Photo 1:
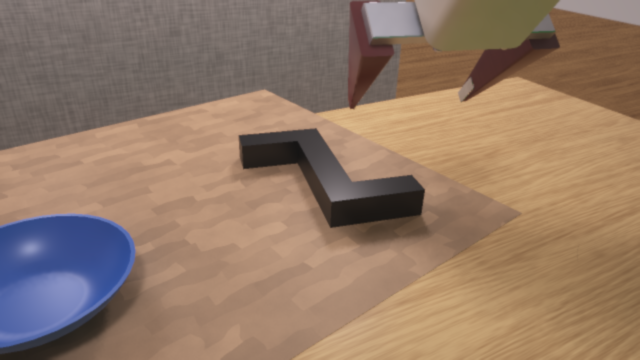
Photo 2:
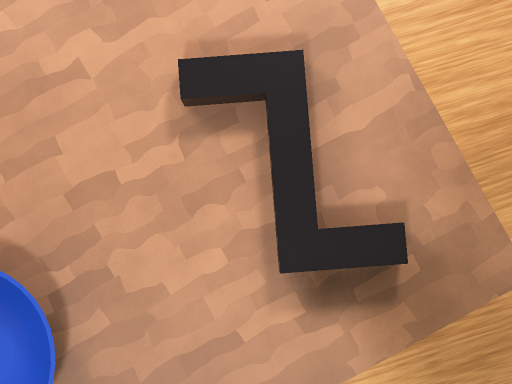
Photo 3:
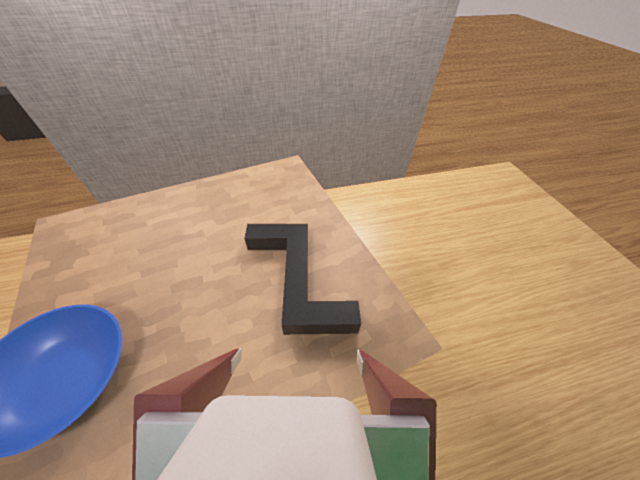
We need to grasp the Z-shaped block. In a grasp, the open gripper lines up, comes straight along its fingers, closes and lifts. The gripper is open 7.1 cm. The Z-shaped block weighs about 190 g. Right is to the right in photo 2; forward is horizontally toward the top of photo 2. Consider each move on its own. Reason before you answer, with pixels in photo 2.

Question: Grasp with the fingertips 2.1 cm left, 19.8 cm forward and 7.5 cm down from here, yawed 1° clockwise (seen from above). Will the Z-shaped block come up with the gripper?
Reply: Open fingertips: [241, 68] and [353, 65]
Their height above the table: 6.4 cm
Way in: clear.
Between the pads: nothing. They close 5.4 cm to the side of it.
Answer: No

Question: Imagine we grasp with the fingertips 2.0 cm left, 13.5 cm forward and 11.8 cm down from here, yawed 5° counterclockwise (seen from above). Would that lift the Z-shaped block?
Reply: Open fingertips: [243, 178] and [345, 165]
Their height above the table: 2.1 cm
Way in: clear.
The fingers overlap it by 1.1 cm from their tips.
Width at the pads: 2.8 cm
Once gripped, the pads press on it head-on.
Weight: about 190 g
Center of mass: [290, 162]
The pads can hold that.
Answer: Yes.
